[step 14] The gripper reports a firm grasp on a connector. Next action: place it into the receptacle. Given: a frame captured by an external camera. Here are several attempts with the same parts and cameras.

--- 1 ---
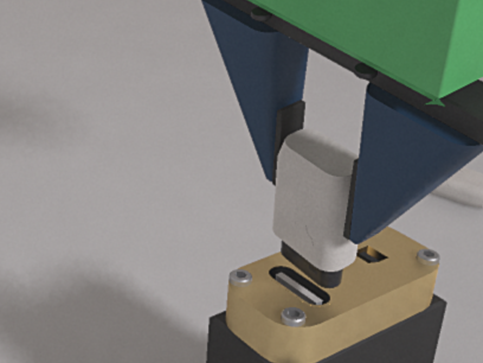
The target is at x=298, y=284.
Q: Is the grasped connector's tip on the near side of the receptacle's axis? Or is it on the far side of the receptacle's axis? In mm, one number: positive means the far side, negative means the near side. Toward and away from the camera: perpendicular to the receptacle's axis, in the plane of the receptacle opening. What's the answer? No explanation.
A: -1.6
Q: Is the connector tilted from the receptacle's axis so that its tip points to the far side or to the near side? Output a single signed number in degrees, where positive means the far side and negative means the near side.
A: 11

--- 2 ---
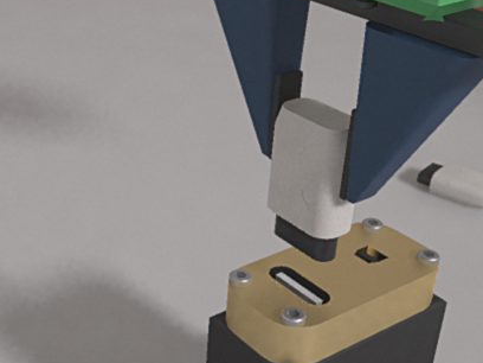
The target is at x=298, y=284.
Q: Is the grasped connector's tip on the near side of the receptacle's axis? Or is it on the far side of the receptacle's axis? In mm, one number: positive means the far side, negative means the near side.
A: 0.0
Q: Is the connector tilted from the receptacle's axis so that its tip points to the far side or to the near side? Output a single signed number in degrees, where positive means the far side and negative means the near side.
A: 0

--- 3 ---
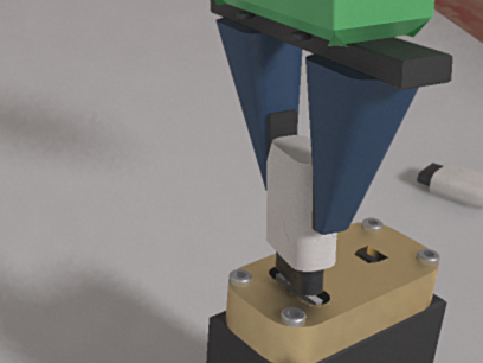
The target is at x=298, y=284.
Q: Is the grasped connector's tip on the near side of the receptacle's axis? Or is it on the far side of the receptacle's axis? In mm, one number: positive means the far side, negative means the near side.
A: 0.2
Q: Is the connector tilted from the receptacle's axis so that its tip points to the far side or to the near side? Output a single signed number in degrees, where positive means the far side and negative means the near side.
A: -4

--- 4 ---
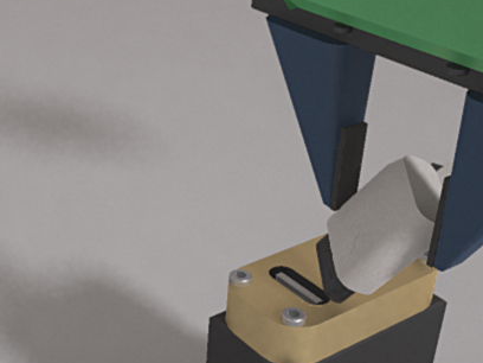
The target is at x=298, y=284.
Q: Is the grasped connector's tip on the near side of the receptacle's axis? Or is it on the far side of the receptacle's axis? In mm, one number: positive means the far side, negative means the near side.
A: -1.2
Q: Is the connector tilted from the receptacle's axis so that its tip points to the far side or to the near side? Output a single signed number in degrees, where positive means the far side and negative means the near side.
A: 13

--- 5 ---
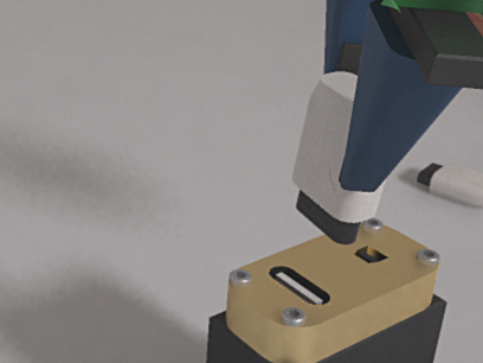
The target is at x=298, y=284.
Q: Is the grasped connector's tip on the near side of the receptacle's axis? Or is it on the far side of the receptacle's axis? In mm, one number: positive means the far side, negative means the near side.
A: -3.5
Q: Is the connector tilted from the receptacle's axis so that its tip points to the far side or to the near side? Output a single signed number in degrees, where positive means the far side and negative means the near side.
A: 5

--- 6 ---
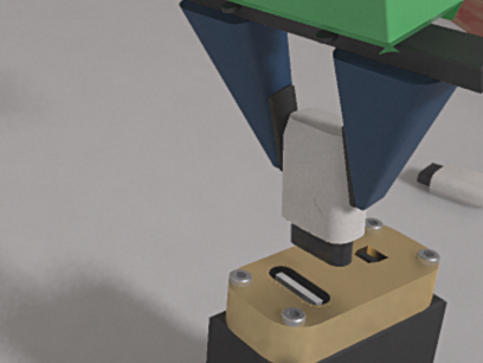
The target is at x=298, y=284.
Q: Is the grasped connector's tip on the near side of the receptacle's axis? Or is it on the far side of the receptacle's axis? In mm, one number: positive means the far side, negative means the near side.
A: 4.3
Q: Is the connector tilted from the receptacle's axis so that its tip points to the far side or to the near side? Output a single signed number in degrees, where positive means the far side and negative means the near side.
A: -1

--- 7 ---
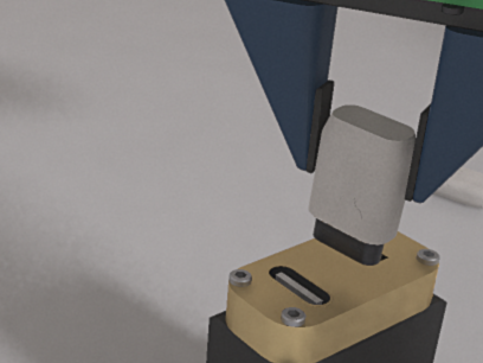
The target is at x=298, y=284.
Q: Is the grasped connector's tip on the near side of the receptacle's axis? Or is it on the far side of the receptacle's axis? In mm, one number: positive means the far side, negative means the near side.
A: 5.0
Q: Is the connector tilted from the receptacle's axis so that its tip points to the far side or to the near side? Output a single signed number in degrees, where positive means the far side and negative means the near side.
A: 3

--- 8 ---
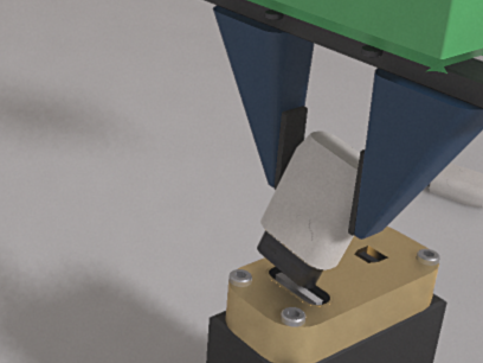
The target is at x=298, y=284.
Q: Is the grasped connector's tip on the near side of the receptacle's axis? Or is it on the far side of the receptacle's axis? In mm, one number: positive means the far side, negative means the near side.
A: 4.4
